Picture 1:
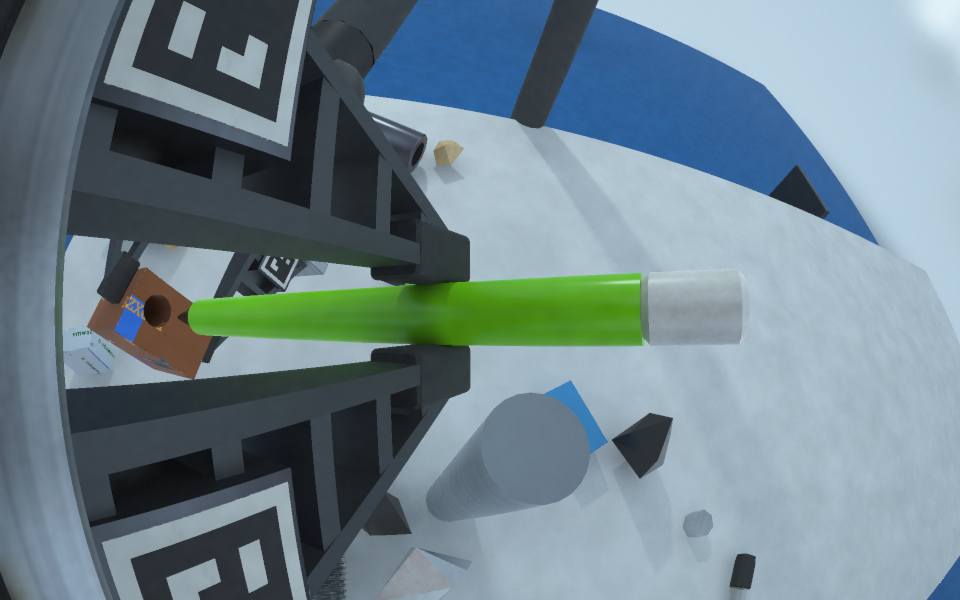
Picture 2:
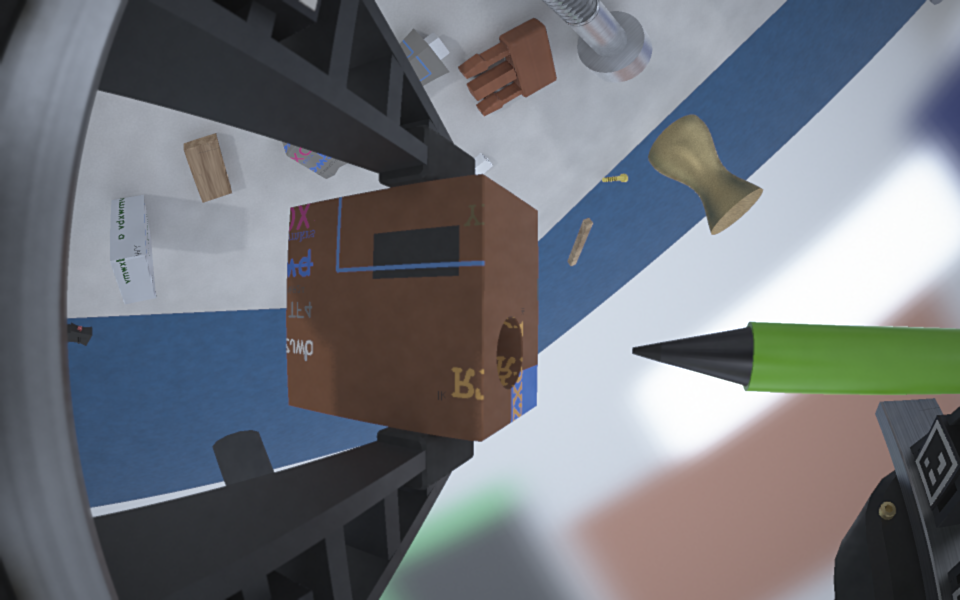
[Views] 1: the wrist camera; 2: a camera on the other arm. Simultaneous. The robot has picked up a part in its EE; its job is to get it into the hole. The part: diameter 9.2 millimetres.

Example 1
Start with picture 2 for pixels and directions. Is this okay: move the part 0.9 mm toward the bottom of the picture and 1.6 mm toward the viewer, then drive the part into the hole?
No. Tilt the part's tail end 2 deg toward the top of the picture, pivoting on its leading end. Then make that move, and guide it straight in.
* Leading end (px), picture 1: (178, 317)
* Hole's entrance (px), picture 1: (157, 310)
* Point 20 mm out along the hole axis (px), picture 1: (184, 310)
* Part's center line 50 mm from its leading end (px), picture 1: (279, 316)
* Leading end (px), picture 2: (632, 350)
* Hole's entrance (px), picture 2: (510, 352)
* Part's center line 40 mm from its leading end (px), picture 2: (900, 360)
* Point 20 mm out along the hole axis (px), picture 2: (654, 357)
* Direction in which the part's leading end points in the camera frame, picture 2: [-0.91, -0.04, 0.42]
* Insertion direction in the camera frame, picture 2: [-0.91, 0.00, 0.42]
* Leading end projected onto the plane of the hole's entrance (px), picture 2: (515, 347)
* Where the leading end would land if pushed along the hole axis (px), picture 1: (156, 316)
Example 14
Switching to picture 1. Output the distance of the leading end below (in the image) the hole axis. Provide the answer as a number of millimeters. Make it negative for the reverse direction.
+1.8
